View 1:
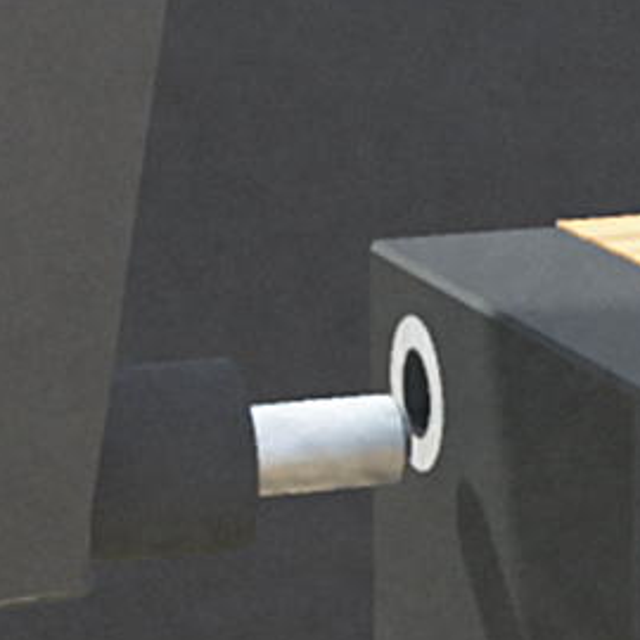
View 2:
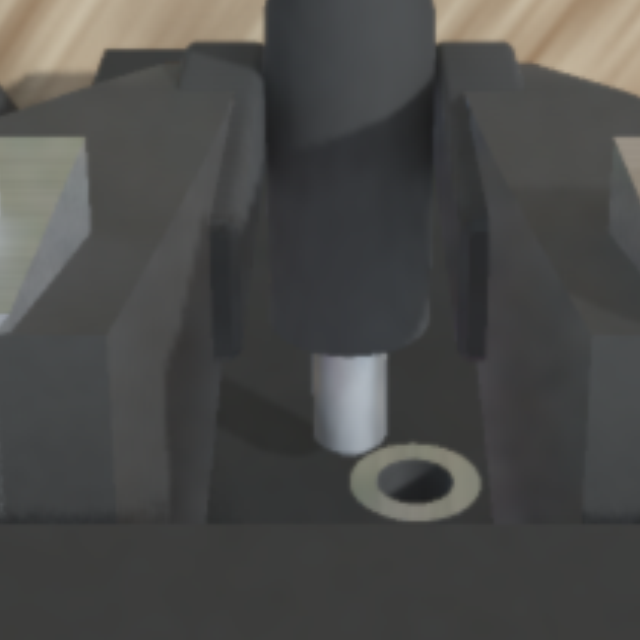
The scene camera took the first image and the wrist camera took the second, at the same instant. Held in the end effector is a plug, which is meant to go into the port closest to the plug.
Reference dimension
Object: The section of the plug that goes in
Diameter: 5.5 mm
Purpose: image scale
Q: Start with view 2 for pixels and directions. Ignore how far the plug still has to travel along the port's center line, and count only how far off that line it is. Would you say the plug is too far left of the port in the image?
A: Yes
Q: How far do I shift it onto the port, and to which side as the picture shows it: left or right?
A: 5.0 mm to the right
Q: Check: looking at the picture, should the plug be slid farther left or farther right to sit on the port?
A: Farther right
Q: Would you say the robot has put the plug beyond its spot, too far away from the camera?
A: Yes
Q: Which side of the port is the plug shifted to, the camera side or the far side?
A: The far side, 1.4 mm.
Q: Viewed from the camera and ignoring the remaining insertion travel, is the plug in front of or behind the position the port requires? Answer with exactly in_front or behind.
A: behind
